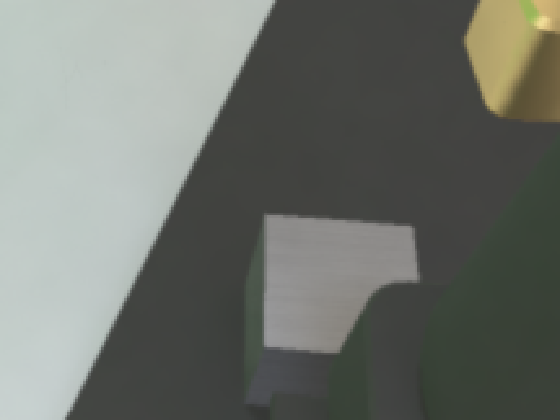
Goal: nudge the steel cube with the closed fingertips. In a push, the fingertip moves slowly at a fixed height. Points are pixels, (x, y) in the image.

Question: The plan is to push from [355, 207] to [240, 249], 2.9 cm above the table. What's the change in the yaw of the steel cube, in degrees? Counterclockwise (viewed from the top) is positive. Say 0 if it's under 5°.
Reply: 18
